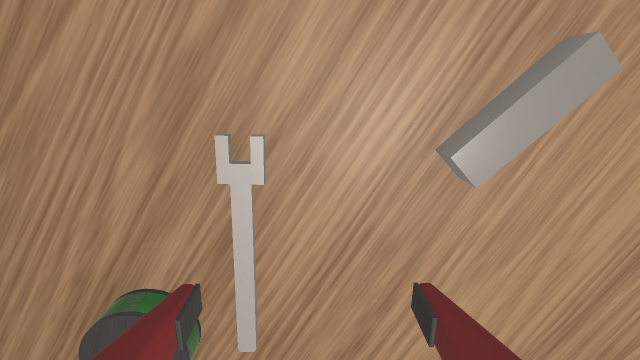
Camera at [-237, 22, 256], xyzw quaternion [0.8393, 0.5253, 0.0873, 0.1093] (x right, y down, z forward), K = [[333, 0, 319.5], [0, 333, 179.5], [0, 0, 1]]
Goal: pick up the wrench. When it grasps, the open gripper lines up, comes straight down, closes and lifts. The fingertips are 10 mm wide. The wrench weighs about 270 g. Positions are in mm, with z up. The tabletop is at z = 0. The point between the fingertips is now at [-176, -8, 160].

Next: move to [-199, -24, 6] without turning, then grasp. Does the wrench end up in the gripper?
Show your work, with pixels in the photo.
Open fingertips: [230, 158] and [322, 159]
Their height above the table: 6 mm
Way in: a finger hits the wrench at [228, 163].
Answer: No.

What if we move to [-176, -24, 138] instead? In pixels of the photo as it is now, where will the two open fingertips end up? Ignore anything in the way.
[183, 278] and [359, 277]

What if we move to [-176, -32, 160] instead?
[140, 323] and [347, 321]

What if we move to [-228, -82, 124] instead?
[6, 215] and [178, 216]

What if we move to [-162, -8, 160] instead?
[223, 327] and [426, 325]

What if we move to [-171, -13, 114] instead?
[228, 248] and [377, 248]

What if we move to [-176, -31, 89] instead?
[204, 233] and [334, 233]
